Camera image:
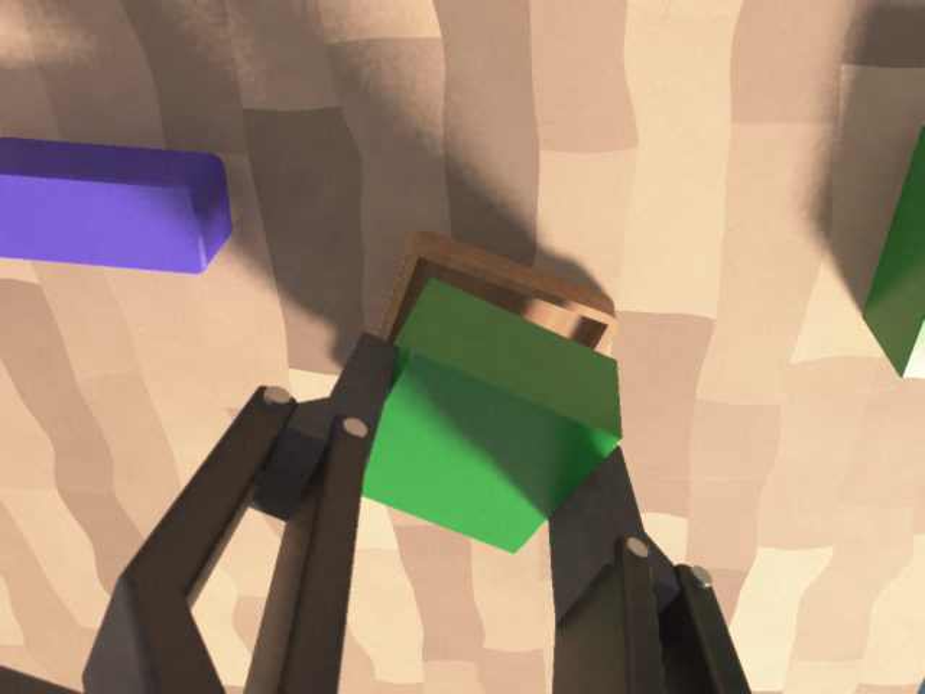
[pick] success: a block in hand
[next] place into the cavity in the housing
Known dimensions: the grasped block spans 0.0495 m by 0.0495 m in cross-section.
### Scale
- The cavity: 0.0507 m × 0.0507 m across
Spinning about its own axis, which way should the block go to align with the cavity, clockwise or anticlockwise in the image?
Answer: It should go anticlockwise.

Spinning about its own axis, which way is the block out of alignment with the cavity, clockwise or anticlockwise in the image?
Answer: It's out clockwise.

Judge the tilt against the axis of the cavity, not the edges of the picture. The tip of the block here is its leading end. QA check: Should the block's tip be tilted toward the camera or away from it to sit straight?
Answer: The tip should be tilted 5.2° away from the camera.

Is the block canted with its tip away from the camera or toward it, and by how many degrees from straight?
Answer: Tip toward the camera, 5.2°

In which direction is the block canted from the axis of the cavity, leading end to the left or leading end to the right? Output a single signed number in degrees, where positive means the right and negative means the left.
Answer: 1.0

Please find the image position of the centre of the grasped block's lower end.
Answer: (480, 385)

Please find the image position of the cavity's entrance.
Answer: (479, 367)

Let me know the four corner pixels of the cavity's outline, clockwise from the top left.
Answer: (418, 256), (608, 324), (530, 461), (362, 406)

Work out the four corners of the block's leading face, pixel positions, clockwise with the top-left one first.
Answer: (431, 275), (617, 359), (520, 475), (357, 409)

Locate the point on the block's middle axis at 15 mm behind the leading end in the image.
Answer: (474, 427)

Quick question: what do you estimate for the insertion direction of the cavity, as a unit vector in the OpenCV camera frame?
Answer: [0.08, -0.56, 0.82]

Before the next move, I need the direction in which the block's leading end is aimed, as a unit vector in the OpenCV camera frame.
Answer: [0.11, -0.63, 0.77]

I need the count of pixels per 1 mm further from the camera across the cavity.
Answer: 3.1

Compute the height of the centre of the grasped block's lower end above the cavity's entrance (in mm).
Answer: 9

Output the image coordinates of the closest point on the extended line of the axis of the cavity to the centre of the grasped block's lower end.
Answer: (477, 388)

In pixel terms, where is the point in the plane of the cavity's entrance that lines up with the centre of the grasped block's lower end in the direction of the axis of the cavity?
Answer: (482, 364)

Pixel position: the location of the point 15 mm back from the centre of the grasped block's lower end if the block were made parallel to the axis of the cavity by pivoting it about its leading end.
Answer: (476, 423)
